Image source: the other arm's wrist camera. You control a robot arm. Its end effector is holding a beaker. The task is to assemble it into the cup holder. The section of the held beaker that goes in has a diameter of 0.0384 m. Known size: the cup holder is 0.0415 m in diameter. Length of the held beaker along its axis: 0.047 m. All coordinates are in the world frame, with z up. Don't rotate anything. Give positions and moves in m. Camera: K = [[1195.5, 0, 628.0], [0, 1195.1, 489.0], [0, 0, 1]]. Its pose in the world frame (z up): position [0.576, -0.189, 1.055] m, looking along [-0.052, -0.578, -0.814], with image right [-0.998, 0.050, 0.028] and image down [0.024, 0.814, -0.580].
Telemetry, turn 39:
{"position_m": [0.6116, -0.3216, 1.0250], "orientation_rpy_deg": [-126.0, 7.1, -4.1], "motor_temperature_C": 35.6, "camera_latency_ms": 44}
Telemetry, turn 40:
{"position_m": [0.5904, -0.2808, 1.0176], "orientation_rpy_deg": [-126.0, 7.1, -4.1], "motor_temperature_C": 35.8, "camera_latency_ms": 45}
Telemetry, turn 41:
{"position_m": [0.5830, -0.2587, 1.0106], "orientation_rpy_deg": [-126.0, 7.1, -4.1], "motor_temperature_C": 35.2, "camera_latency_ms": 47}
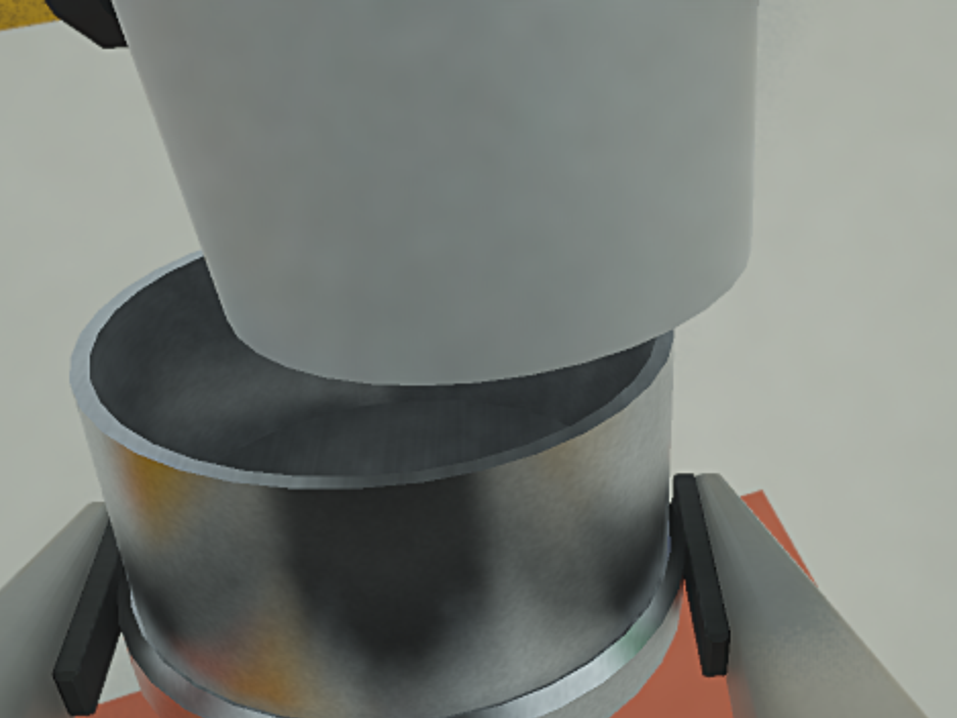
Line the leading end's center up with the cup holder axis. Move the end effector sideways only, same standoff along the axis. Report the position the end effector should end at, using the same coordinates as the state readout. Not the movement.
[0.5914, -0.2582, 1.0108]

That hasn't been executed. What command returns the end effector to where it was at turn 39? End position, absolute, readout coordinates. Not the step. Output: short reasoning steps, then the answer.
Now at [0.5830, -0.2587, 1.0106]
Move by [0.0286, -0.0629, 0.0144]
x: 0.5830 + 0.0286 = 0.6116
y: -0.2587 - 0.0629 = -0.3216
z: 1.0106 + 0.0144 = 1.0250
So: [0.6116, -0.3216, 1.0250]
